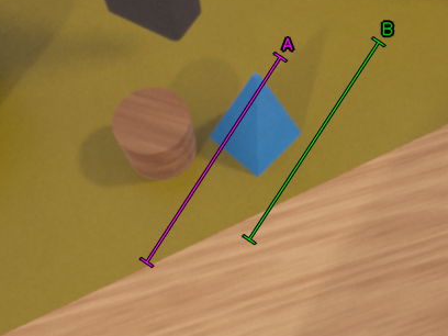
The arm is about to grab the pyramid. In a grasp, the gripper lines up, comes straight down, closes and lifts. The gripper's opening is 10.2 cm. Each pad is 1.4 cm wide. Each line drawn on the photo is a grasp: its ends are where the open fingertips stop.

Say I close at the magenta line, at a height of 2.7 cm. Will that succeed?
Yes
